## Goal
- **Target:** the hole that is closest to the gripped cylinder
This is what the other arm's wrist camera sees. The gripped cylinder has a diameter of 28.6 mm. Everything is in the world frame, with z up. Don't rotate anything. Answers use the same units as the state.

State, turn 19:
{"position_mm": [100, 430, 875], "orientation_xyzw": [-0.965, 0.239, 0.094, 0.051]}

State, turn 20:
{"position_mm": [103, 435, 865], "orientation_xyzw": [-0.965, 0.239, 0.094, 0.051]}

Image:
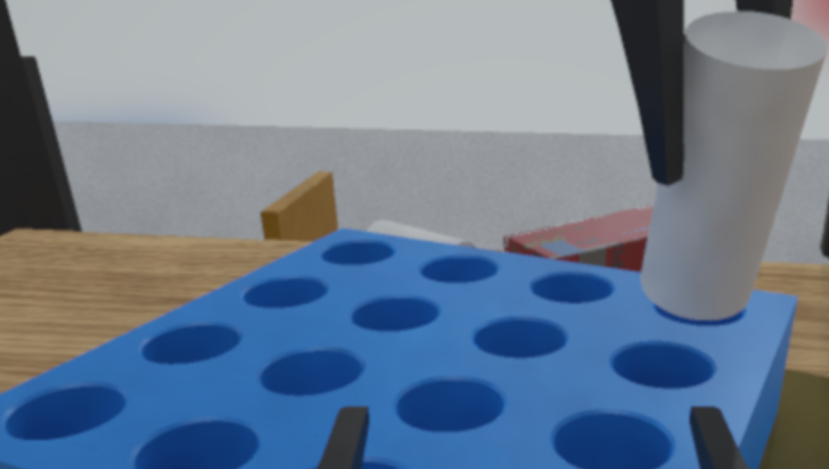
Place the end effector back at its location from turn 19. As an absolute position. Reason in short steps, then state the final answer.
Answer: Now at [103, 435, 865]
Move by [-3, -5, 10]
x: 103 - 3 = 100
y: 435 - 5 = 430
z: 865 + 10 = 875
Final answer: [100, 430, 875]
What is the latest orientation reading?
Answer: [-0.965, 0.239, 0.094, 0.051]
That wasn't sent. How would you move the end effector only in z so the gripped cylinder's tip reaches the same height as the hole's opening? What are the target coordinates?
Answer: [103, 435, 835]
